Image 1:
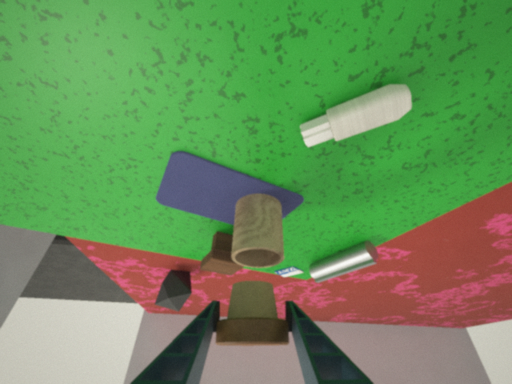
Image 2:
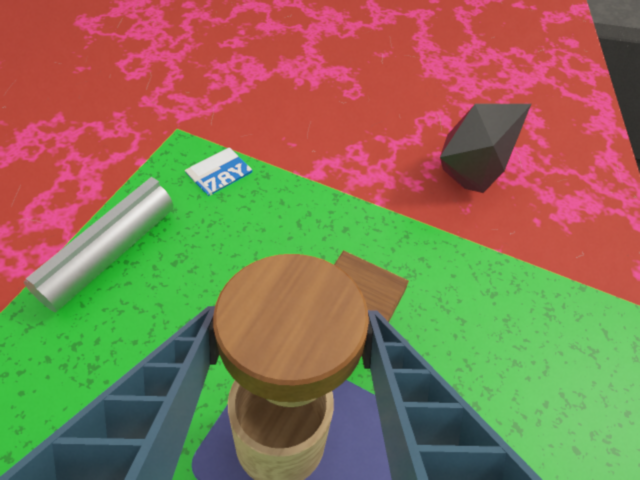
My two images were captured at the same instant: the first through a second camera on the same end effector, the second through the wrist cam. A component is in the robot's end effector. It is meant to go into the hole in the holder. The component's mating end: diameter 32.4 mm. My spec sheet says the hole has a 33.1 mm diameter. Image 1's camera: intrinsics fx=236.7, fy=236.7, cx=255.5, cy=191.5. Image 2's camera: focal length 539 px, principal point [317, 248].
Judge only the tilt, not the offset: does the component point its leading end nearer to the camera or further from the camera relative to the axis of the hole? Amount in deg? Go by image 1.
nearer, 3°

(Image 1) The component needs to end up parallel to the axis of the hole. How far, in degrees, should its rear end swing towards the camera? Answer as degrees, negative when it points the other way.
3

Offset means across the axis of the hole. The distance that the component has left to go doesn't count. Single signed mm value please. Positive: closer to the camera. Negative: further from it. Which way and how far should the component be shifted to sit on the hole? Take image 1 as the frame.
5

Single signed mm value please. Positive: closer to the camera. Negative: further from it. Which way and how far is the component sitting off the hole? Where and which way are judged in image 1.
-5

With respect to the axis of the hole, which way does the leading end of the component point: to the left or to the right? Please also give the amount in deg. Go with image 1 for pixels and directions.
left, 1°

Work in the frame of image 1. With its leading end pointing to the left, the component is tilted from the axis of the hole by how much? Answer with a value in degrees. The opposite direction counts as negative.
1
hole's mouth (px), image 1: [257, 258]
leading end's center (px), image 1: [252, 285]
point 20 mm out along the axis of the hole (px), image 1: [257, 287]
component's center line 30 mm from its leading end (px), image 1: [252, 336]
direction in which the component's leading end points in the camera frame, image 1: [0.00, -0.83, 0.56]
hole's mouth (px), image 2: [281, 401]
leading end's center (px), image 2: [291, 367]
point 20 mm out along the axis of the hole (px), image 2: [281, 379]
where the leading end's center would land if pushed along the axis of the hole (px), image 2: [290, 387]
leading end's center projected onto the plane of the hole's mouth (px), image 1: [253, 261]
